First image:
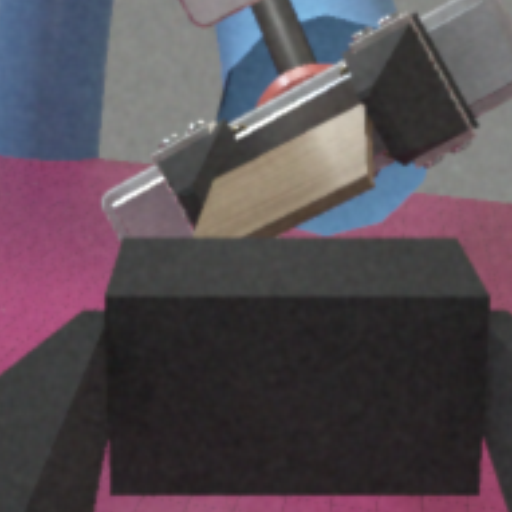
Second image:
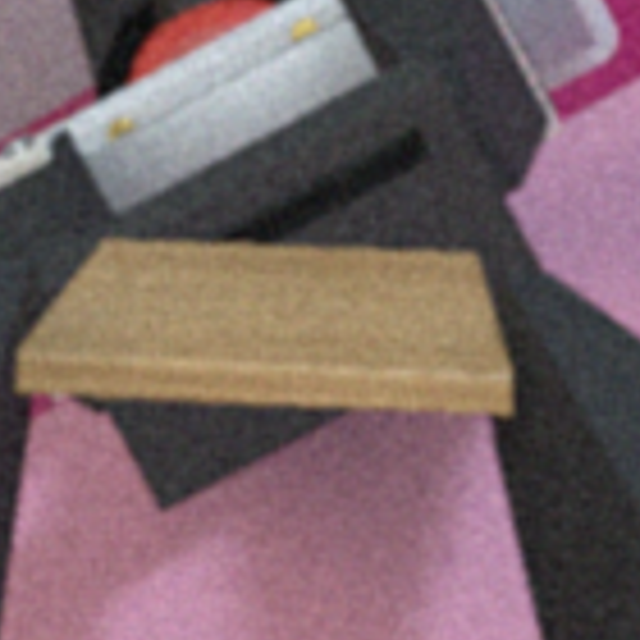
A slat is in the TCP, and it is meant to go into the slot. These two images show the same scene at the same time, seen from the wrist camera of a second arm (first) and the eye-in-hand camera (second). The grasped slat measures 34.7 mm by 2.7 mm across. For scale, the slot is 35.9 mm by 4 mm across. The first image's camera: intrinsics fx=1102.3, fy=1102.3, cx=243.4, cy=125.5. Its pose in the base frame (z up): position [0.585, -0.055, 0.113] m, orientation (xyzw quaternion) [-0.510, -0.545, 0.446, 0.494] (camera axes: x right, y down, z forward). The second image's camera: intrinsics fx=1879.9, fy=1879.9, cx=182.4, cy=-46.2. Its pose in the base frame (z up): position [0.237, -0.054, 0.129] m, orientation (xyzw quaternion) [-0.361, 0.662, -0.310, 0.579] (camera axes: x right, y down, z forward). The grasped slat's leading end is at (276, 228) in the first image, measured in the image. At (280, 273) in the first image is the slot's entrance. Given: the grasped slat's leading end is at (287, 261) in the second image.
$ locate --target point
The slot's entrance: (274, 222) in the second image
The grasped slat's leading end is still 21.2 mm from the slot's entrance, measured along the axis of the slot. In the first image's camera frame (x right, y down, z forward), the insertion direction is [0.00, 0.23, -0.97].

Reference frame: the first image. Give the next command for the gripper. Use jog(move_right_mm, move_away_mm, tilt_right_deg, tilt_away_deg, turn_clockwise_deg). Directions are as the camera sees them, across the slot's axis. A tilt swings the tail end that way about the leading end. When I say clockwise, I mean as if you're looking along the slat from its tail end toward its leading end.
jog(0.0, -0.2, -6, 2, -29)
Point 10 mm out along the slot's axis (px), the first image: (278, 250)
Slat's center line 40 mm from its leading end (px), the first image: (289, 155)
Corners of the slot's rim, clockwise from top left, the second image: (114, 286), (416, 124), (434, 157), (132, 319)
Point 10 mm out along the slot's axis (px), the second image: (279, 238)
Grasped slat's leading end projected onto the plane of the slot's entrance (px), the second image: (275, 223)
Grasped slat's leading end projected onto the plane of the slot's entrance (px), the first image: (280, 275)
